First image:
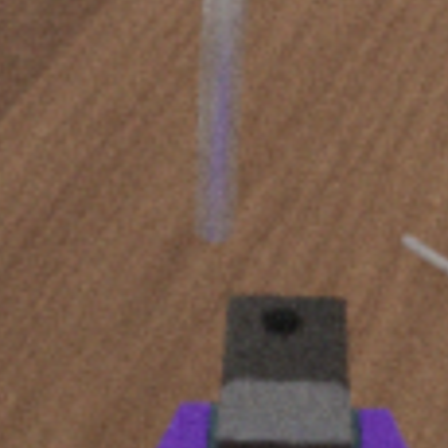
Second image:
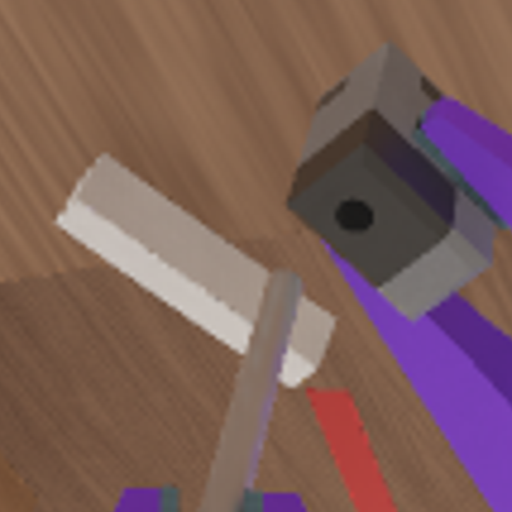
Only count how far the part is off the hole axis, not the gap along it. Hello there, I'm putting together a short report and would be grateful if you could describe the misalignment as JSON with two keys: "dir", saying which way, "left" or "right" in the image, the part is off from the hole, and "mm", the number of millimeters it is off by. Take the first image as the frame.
{"dir": "left", "mm": 7.5}
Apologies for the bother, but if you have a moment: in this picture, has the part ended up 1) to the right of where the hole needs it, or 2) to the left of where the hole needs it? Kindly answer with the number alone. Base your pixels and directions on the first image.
2
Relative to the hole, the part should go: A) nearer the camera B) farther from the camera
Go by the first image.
A
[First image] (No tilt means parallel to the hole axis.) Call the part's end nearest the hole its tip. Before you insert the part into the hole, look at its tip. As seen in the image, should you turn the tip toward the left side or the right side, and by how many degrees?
The right side, 2 degrees
